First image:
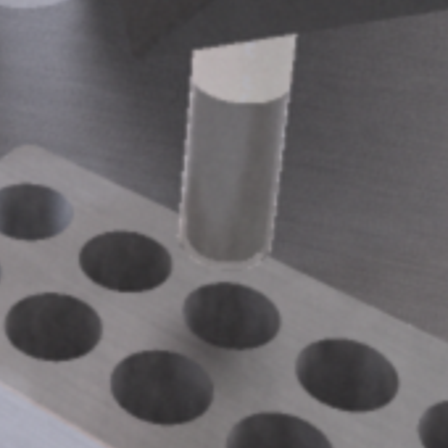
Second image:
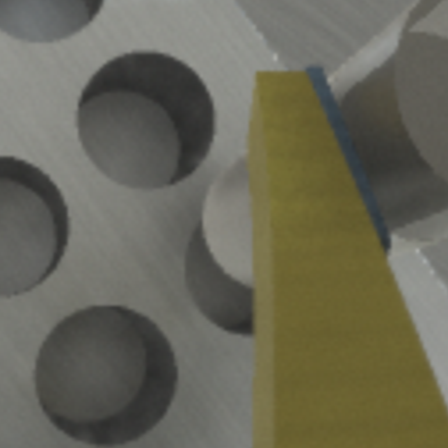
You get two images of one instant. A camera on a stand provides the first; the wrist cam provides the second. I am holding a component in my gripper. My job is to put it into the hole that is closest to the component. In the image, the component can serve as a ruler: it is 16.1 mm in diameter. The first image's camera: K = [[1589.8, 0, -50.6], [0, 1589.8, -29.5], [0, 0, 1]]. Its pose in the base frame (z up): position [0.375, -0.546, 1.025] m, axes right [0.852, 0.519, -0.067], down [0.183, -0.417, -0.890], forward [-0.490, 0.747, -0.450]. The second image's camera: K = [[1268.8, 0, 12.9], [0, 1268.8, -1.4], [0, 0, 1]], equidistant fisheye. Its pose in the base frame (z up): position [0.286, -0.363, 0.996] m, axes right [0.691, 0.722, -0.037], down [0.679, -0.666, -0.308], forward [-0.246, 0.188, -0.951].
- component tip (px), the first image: (224, 245)
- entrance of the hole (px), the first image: (231, 315)
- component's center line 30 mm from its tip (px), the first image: (238, 97)
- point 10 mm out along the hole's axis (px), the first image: (236, 271)
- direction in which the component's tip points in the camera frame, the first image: [0.00, 0.89, 0.45]
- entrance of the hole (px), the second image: (253, 266)
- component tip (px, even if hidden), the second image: (270, 221)
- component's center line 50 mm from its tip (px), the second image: (419, 137)
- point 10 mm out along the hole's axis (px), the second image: (271, 263)
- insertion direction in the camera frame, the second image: [-0.02, 0.23, 0.97]
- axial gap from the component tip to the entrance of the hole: 12.2 mm
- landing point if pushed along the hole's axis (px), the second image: (249, 227)
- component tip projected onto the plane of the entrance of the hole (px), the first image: (217, 297)
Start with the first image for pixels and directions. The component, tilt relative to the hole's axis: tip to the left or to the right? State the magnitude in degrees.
right, 1 degree
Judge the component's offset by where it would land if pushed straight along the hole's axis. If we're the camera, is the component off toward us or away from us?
away from us
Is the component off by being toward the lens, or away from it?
Away from the lens, 4.0 mm.
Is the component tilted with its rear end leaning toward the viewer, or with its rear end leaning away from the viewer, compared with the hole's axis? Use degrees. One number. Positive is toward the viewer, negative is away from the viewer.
-4
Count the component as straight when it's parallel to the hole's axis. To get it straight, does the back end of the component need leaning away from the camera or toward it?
Toward the camera
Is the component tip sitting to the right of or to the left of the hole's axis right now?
left
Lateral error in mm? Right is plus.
-2.7 mm
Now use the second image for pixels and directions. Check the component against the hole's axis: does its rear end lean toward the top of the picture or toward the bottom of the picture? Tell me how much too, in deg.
up, 4 degrees
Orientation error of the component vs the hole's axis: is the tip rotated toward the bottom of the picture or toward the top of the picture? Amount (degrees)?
down, 4 degrees
